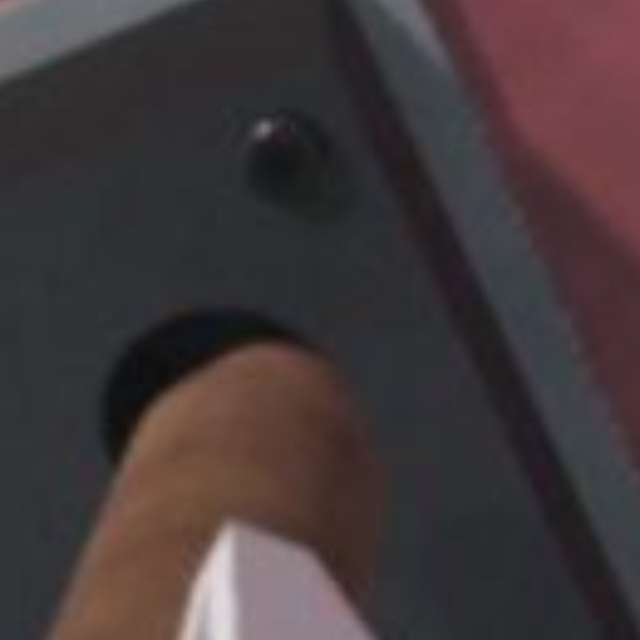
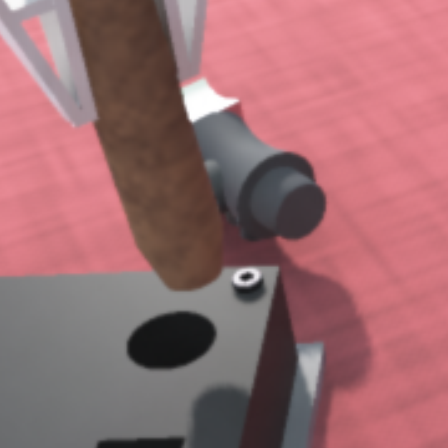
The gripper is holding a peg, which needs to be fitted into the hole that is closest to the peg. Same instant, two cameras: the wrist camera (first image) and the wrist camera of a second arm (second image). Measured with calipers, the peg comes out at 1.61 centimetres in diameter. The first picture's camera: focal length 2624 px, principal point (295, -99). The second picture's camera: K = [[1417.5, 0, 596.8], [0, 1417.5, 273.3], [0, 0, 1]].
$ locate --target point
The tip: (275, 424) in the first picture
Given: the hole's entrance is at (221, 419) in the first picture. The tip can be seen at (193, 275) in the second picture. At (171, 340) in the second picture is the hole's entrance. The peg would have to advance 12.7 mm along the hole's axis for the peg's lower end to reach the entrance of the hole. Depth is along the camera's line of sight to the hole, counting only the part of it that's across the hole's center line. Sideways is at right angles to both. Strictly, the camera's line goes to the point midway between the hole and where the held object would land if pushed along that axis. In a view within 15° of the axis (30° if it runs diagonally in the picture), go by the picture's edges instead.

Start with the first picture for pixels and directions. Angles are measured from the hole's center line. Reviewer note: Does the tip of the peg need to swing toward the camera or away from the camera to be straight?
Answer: The tip needs to swing 3° toward the camera.
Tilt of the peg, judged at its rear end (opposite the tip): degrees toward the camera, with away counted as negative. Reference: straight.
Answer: 3°
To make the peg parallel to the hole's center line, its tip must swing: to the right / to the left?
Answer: Left
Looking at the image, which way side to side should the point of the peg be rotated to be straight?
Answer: Left
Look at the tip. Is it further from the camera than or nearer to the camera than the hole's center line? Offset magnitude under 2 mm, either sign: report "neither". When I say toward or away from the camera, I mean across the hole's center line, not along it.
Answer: Nearer
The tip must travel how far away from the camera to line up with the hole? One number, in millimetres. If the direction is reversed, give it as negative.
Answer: +6.2
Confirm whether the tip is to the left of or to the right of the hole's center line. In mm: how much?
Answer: Right, 3.6 mm
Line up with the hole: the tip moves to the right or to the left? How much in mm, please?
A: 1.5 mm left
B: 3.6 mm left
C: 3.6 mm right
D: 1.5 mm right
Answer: B
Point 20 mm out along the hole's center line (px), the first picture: (212, 566)
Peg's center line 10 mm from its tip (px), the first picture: (254, 491)
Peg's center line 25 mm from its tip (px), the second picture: (155, 160)
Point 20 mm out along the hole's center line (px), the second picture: (148, 259)
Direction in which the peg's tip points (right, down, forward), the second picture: [0.11, 0.82, 0.56]
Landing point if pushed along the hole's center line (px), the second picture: (206, 325)
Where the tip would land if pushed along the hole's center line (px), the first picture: (276, 339)
